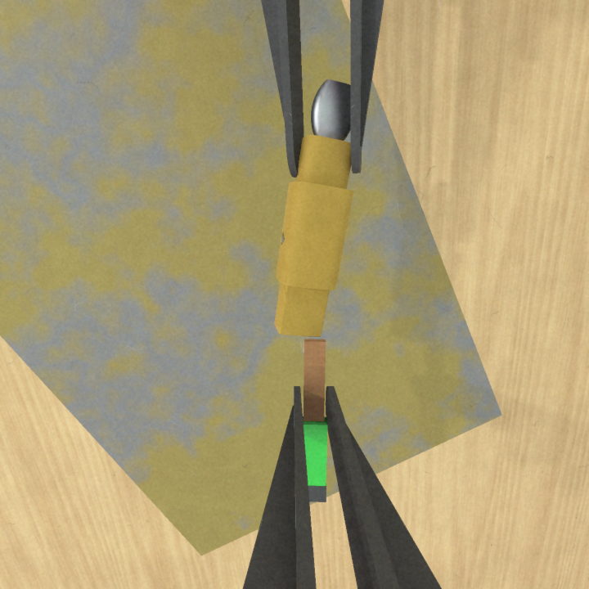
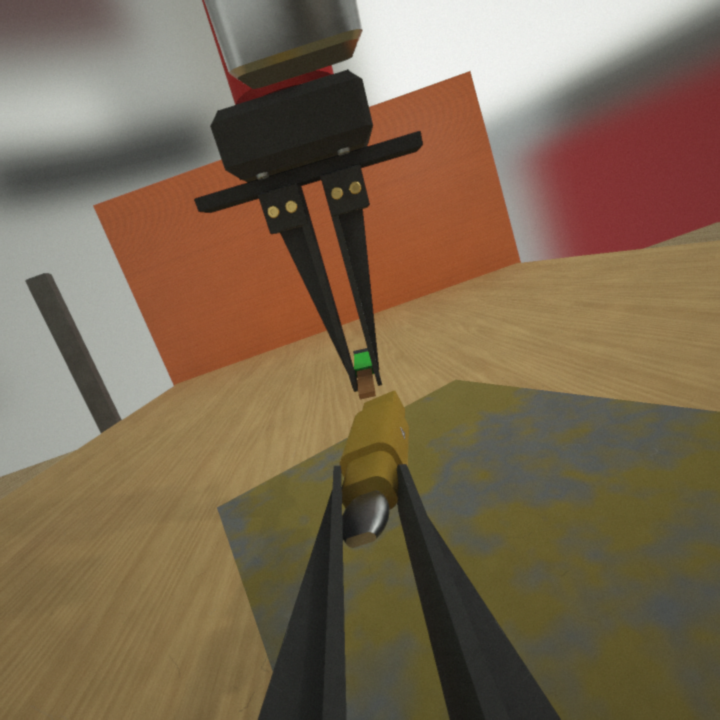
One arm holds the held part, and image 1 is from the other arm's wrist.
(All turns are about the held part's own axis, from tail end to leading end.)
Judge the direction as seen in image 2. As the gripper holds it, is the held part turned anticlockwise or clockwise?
anticlockwise
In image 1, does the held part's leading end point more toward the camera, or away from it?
away
